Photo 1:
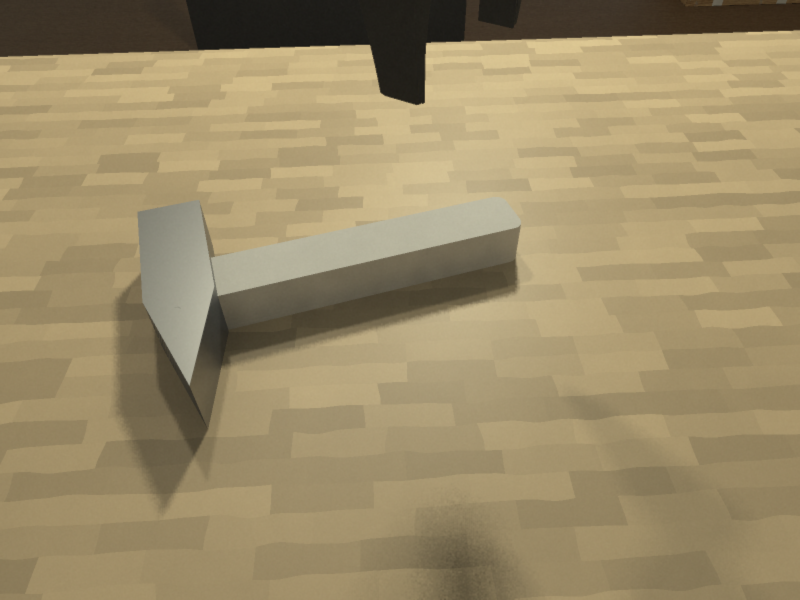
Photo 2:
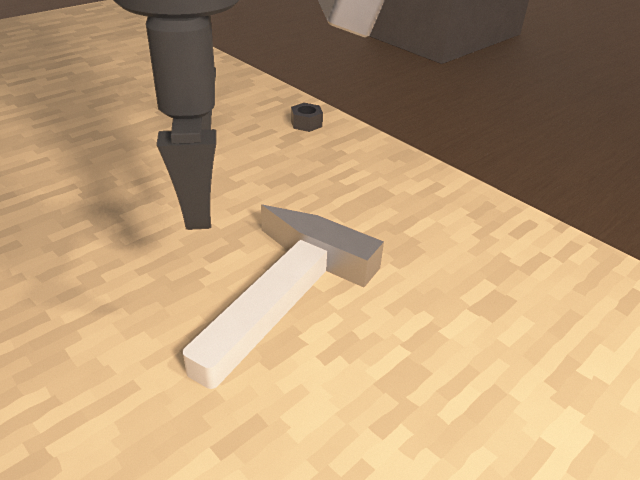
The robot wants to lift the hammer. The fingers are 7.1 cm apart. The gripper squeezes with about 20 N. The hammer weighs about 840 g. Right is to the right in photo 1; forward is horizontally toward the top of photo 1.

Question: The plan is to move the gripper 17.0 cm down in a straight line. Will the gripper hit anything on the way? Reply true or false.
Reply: true
